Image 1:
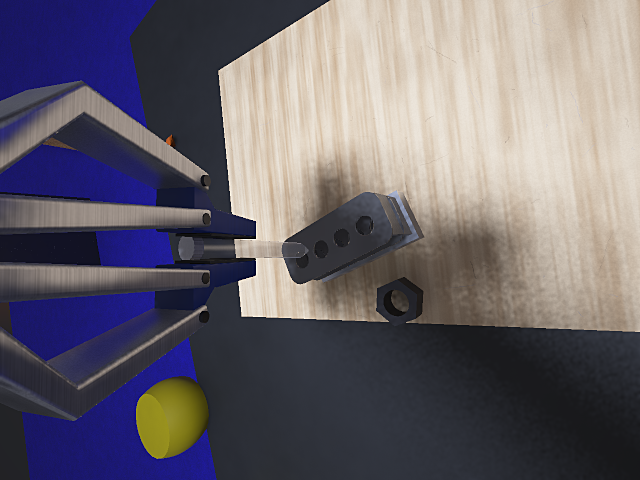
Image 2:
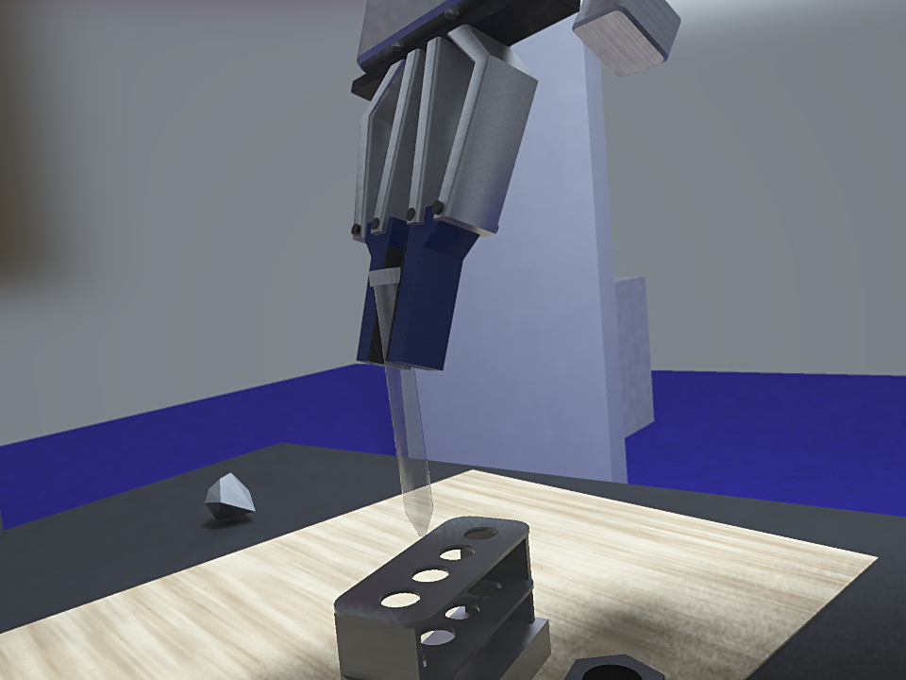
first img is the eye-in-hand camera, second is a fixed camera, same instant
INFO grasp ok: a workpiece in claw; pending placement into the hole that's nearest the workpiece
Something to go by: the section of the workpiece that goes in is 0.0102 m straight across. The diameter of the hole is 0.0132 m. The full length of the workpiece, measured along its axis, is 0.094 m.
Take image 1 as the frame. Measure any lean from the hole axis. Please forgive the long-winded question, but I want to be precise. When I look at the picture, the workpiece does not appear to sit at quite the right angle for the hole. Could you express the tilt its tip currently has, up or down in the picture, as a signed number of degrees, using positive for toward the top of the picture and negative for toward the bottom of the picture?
-4°
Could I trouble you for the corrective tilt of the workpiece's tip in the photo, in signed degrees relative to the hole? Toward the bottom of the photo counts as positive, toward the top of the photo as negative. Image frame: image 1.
-4°
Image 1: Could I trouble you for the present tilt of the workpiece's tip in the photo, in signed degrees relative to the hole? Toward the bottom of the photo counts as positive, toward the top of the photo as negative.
+4°
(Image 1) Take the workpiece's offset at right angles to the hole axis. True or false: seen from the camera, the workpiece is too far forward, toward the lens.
False
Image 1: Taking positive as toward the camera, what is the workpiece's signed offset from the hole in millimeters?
-2 mm
